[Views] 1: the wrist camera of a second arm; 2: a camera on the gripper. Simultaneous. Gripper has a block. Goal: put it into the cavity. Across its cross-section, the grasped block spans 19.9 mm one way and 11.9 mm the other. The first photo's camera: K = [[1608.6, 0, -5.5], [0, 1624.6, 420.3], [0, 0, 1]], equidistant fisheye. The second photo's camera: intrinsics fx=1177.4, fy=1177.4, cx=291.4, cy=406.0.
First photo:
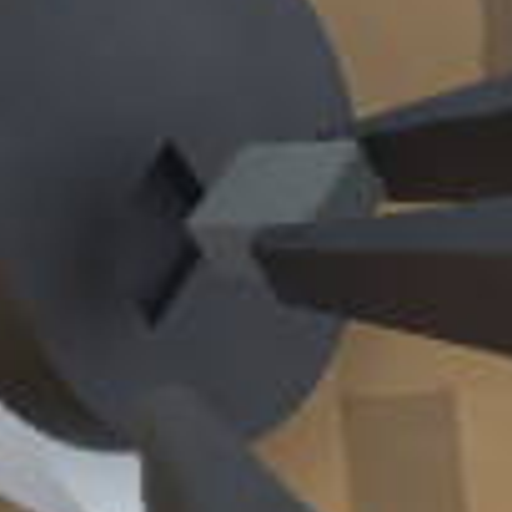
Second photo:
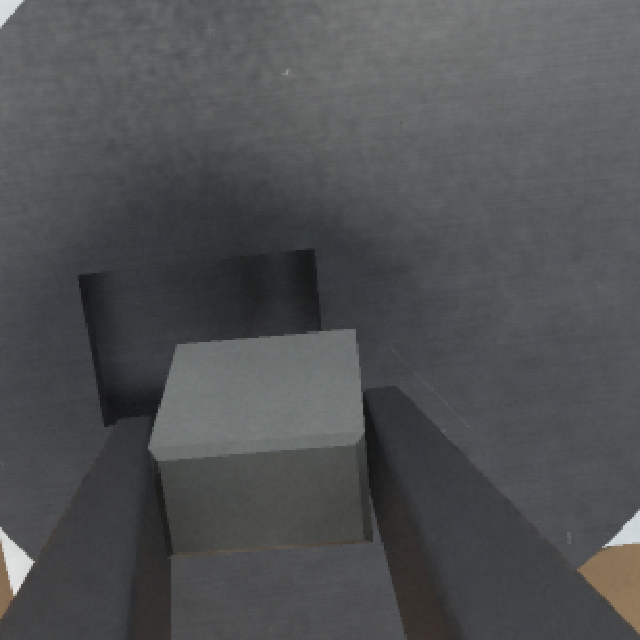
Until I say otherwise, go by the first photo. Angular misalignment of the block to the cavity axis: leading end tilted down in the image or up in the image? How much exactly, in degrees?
up, 4°
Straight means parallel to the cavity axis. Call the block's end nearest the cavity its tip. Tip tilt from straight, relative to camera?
4° away from the camera.
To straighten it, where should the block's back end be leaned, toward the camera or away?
It should be leaned away from the camera.
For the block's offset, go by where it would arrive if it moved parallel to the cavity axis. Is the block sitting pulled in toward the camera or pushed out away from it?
Pushed out away from the camera, 7 mm.
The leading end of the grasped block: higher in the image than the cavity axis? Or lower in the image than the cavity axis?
higher
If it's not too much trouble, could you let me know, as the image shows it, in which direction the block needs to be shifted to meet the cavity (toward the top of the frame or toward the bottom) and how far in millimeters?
Toward the bottom of the frame, 3 mm
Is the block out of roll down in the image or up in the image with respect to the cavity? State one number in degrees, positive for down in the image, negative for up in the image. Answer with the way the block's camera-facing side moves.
0
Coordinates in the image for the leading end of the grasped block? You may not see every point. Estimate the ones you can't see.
(228, 210)
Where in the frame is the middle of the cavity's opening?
(162, 233)
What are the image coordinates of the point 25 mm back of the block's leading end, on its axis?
(338, 208)
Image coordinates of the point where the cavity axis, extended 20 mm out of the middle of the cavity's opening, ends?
(250, 223)
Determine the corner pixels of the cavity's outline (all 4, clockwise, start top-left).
(170, 137), (225, 221), (153, 331), (93, 246)
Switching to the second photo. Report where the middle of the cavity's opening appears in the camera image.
(206, 340)
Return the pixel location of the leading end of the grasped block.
(272, 382)
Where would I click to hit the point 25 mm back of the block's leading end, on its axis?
(263, 490)
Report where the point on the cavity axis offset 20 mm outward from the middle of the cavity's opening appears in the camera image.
(208, 409)
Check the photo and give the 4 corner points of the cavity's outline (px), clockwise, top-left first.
(77, 275), (314, 248), (327, 401), (104, 427)
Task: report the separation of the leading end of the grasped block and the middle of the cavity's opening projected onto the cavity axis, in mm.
9 mm
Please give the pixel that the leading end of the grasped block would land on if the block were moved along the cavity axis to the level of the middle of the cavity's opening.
(267, 351)
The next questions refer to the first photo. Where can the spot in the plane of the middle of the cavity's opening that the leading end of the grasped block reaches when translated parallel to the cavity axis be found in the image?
(187, 215)
